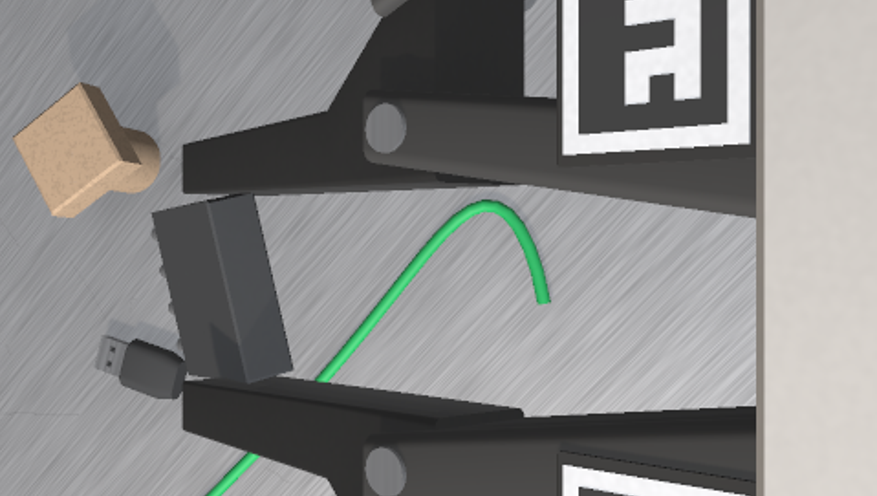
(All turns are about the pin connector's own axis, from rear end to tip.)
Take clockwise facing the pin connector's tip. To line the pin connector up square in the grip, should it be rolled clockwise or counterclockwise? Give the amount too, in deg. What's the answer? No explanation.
counterclockwise, 13°
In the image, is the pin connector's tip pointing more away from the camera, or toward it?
away
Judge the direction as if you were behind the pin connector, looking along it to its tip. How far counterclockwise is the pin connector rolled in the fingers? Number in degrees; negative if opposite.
13
